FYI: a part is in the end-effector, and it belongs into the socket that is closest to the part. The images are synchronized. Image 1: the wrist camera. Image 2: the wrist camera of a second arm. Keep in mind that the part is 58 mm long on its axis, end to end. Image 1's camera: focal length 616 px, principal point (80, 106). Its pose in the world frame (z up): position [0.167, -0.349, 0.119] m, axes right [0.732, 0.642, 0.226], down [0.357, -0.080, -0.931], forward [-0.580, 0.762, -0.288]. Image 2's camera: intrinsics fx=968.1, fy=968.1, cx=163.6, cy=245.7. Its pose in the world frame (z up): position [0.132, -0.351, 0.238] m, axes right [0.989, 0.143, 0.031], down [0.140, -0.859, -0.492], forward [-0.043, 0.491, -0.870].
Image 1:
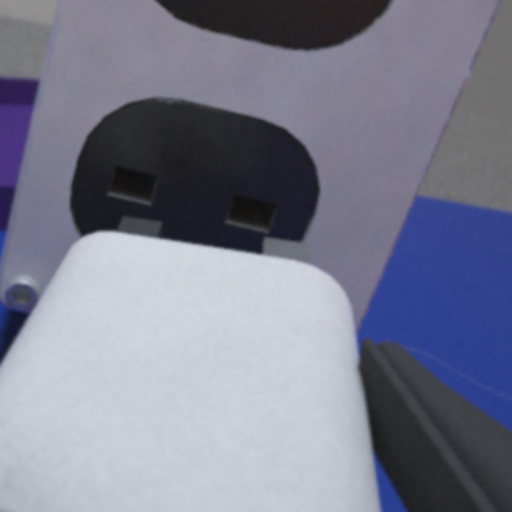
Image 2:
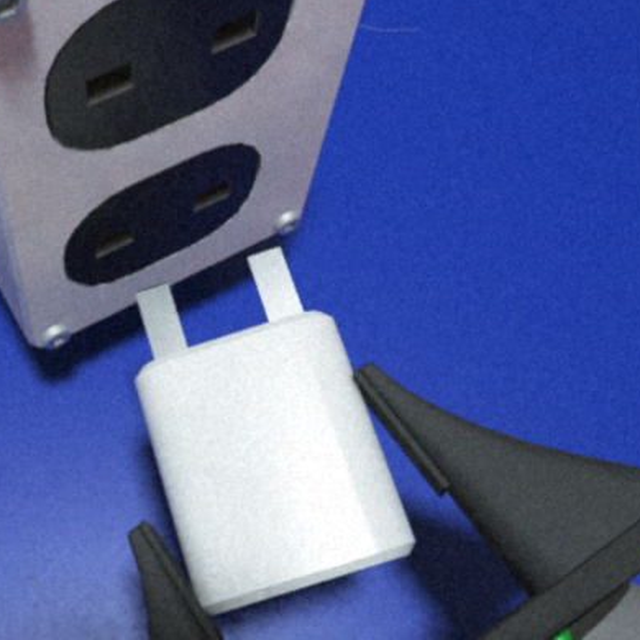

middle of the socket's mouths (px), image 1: (192, 199)
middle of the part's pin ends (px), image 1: (211, 239)
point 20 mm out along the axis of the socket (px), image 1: (208, 256)
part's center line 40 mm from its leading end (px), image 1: (165, 447)
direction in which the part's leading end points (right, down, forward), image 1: [0.30, -0.33, 0.89]
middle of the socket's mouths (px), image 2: (164, 218)
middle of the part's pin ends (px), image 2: (207, 271)
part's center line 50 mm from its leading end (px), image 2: (293, 535)
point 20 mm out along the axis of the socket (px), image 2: (217, 299)
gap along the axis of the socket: 14.0 mm
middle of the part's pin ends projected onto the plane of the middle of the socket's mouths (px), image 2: (170, 215)
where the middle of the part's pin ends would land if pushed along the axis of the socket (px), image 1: (200, 200)
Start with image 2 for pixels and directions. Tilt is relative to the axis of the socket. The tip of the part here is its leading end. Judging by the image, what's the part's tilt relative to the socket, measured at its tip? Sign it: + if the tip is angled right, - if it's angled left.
15°
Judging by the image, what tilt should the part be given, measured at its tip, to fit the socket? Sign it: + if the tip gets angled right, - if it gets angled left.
-15°
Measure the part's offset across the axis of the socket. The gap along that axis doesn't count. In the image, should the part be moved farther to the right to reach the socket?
No
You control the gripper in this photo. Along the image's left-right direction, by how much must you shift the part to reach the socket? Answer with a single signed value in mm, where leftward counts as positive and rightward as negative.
+1.3 mm
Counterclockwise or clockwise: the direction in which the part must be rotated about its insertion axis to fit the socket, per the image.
clockwise
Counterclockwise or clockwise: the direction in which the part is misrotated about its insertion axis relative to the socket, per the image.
counterclockwise
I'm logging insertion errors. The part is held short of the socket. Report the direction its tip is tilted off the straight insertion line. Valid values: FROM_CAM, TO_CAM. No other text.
TO_CAM
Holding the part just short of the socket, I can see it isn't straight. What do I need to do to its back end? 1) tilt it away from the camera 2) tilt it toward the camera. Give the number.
2
